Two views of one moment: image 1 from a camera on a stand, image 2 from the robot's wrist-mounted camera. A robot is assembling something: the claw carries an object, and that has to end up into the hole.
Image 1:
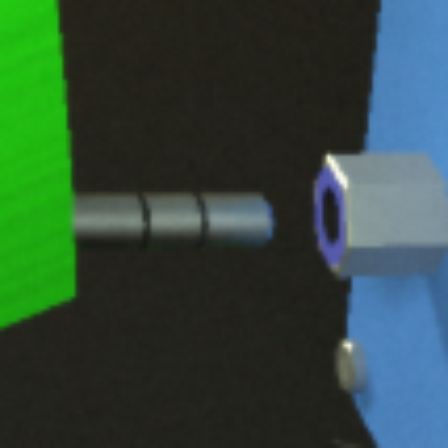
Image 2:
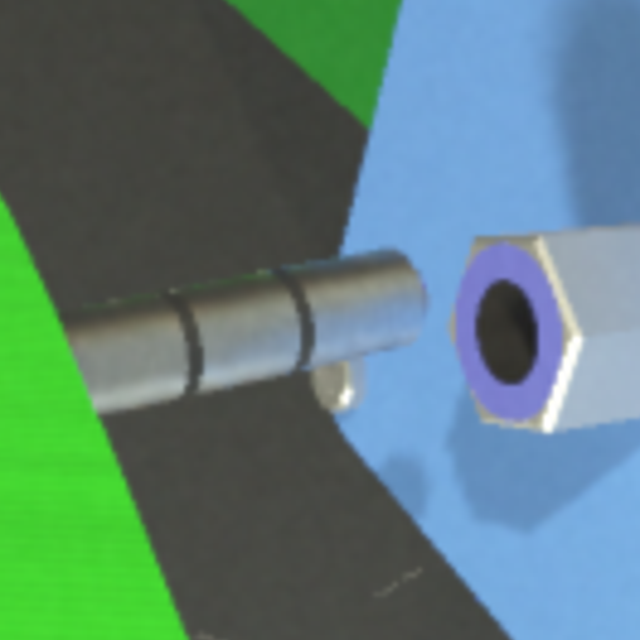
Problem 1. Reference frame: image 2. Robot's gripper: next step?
Swing the object's tail end 6 degrees toward the top of the picture, pivoting on its tip. Shift the object 3 mm toward the bottom of the picture. Then slide it straight in.
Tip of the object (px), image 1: (266, 220)
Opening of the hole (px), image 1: (330, 216)
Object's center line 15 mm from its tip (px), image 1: (153, 221)
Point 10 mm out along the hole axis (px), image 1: (253, 218)
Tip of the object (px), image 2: (407, 294)
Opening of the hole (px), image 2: (506, 332)
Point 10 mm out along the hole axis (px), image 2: (377, 347)
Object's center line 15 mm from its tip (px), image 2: (199, 338)
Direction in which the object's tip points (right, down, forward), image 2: [0.88, -0.14, 0.45]
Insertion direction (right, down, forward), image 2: [0.90, -0.04, 0.43]
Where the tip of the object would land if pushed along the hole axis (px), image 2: (501, 284)
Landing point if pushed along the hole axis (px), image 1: (323, 218)
